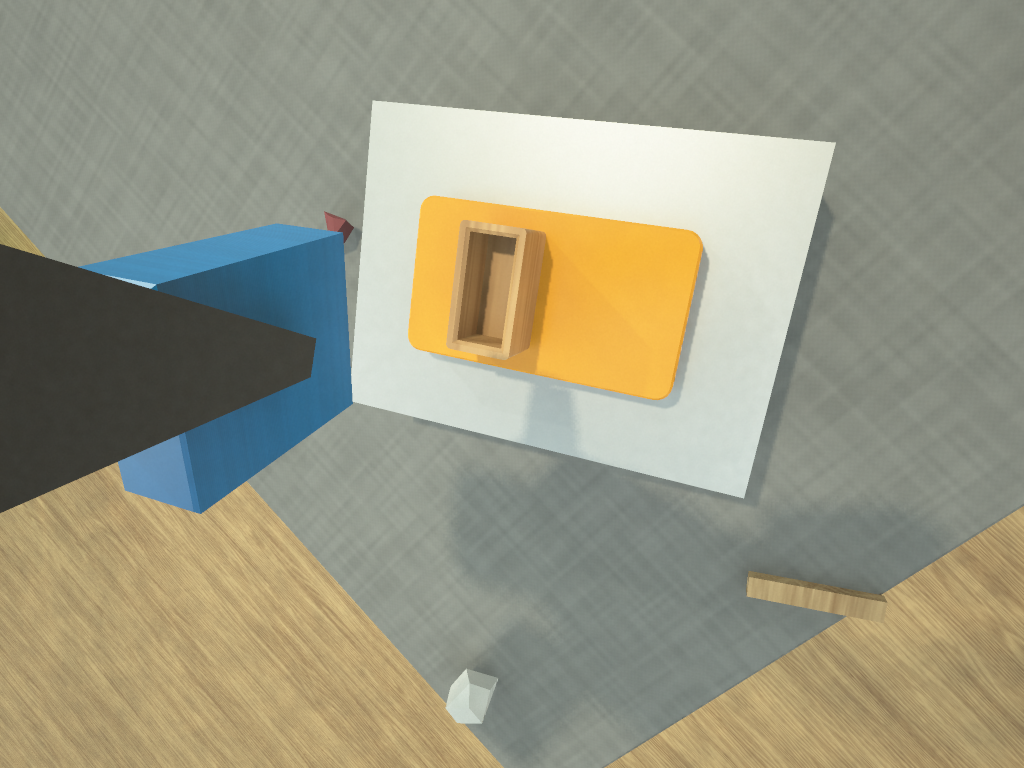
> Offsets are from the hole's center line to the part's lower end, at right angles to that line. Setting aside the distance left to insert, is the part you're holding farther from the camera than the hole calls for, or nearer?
Farther
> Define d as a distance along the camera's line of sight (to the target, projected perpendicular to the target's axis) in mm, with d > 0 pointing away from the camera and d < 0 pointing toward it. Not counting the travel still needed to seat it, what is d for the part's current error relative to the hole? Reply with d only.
2.4
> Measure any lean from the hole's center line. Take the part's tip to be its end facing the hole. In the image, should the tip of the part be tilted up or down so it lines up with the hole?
down
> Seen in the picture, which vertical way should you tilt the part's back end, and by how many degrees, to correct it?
Up, 11°
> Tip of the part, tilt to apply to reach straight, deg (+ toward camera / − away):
-3°
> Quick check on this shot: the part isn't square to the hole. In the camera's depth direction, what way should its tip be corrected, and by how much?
Away from the camera, 3°
